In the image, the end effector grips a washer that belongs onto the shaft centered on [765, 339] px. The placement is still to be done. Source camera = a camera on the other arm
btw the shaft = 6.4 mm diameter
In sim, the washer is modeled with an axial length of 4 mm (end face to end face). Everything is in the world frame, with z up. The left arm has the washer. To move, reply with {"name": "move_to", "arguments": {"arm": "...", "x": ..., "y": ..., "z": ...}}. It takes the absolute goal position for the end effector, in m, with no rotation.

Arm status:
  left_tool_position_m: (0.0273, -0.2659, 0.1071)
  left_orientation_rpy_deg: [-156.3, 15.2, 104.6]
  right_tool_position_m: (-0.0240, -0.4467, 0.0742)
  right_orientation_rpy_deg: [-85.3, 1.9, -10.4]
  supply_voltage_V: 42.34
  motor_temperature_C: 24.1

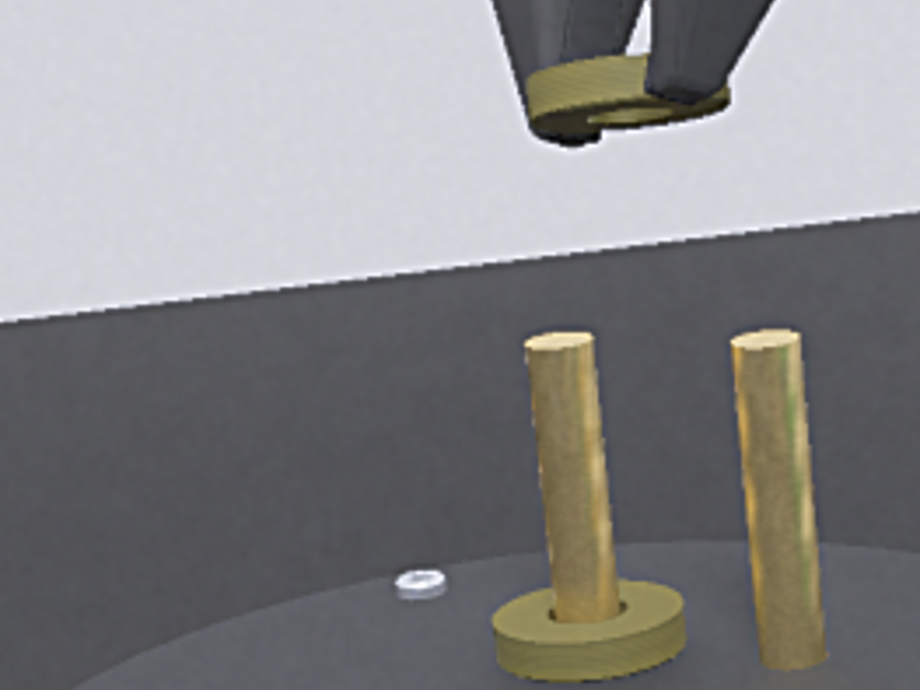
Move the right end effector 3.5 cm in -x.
{"name": "move_to", "arguments": {"arm": "right", "x": -0.0590, "y": -0.4467, "z": 0.0742}}
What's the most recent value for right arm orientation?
[-85.3, 1.9, -10.4]
